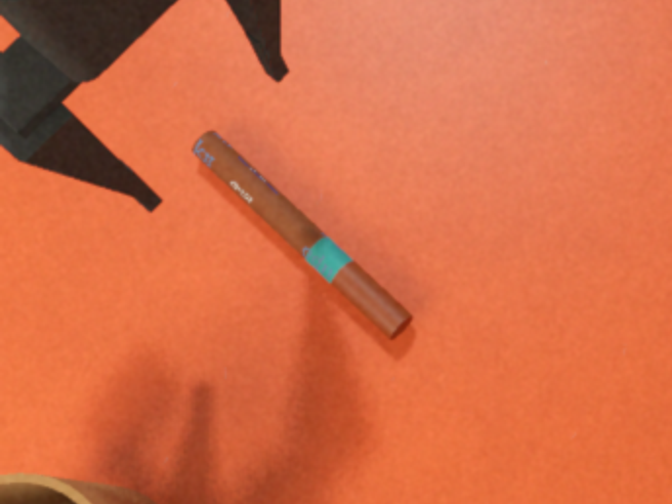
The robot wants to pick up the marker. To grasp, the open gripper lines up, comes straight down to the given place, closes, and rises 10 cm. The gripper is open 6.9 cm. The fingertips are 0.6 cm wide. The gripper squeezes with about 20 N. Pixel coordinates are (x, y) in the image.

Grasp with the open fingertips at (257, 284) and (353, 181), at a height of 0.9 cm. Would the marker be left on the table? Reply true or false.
false
